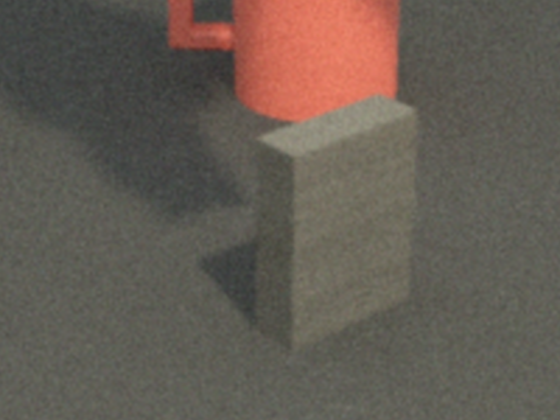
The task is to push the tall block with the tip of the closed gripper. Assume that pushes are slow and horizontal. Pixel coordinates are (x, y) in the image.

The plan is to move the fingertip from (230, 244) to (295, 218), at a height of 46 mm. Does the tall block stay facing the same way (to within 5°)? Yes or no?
Yes
